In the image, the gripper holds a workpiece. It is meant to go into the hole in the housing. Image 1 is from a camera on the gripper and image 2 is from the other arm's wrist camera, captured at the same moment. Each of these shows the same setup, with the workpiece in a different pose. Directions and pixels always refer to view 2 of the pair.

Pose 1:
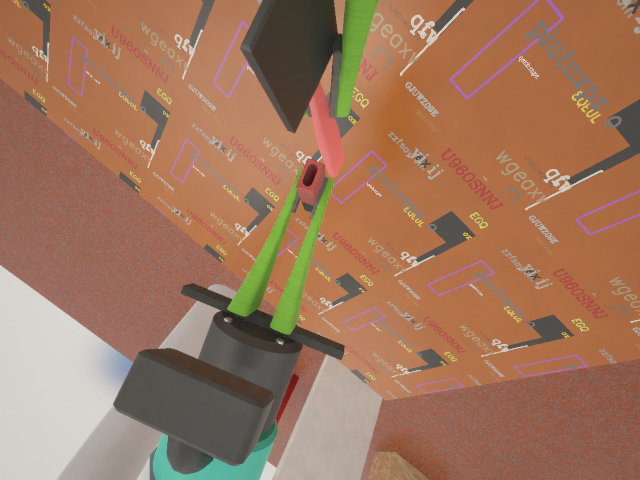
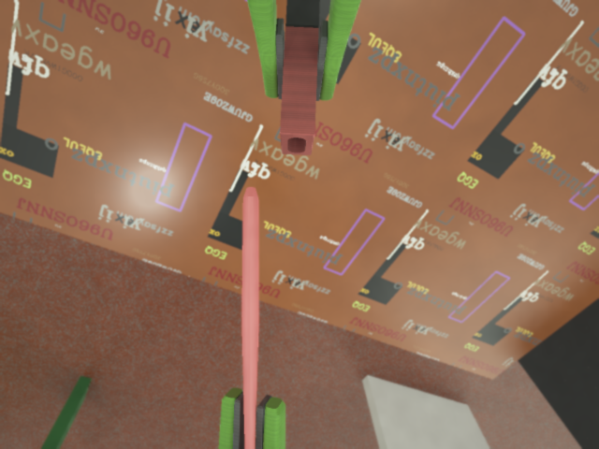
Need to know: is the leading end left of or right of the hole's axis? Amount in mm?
Left, 14.3 mm
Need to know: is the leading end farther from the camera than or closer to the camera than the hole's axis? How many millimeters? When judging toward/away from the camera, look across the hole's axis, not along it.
Farther, 5.6 mm
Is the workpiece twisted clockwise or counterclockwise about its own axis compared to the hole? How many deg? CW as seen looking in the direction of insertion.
Clockwise, 4 degrees
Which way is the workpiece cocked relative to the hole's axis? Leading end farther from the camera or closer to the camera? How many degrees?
Farther, 5 degrees
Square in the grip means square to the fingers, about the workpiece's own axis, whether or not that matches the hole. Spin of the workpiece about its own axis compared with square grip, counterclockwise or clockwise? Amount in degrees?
Clockwise, 23 degrees
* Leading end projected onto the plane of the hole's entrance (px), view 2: [254, 148]
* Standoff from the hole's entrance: 14.9 mm

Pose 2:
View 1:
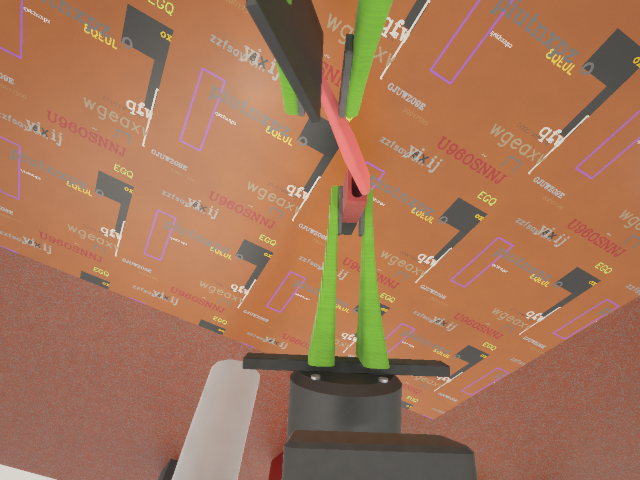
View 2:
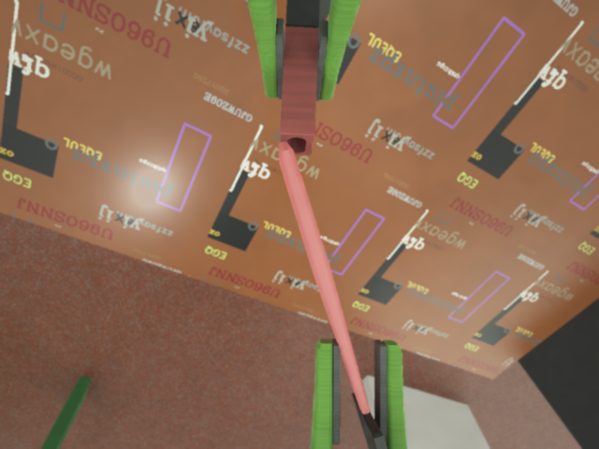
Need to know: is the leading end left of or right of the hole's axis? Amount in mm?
Left, 4.6 mm
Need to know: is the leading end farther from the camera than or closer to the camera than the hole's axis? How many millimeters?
Closer, 0.5 mm
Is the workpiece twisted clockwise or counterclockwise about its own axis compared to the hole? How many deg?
0 degrees
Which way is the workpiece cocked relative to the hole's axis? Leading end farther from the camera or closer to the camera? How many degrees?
Farther, 2 degrees
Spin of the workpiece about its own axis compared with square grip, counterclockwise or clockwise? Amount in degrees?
0 degrees
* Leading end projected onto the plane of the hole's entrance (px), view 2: [283, 144]
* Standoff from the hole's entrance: 0.7 mm
